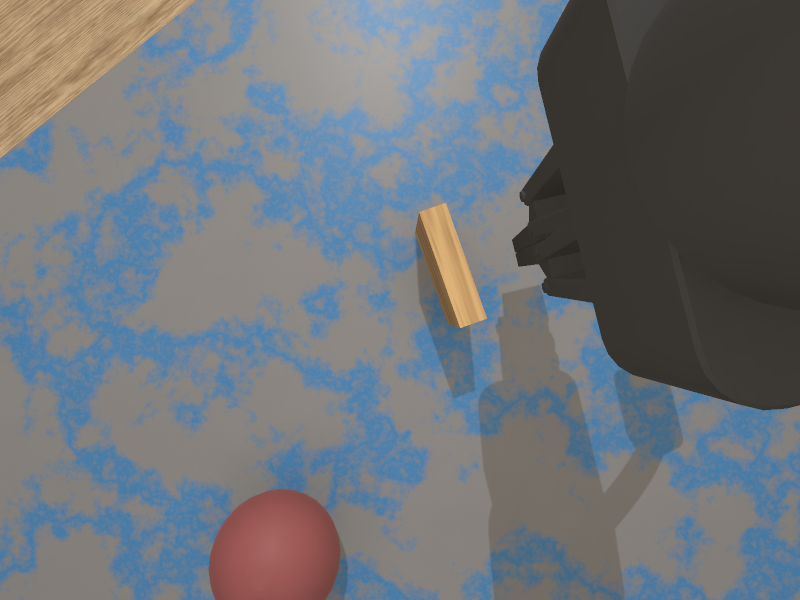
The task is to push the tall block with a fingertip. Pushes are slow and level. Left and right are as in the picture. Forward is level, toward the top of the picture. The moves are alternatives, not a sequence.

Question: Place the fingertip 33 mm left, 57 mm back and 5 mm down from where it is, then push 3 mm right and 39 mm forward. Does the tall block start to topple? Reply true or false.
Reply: false

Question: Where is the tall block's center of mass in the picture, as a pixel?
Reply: (446, 270)

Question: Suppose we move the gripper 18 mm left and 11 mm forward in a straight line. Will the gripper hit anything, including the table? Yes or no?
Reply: No

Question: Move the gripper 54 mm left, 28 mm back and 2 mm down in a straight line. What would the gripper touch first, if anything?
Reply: The tall block
